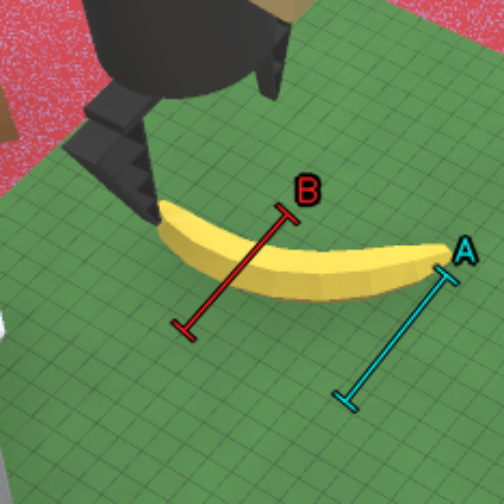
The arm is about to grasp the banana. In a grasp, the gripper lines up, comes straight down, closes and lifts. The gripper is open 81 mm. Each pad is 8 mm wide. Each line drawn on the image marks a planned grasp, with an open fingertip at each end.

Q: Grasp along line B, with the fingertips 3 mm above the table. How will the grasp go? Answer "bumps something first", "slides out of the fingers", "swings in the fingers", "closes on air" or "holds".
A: holds
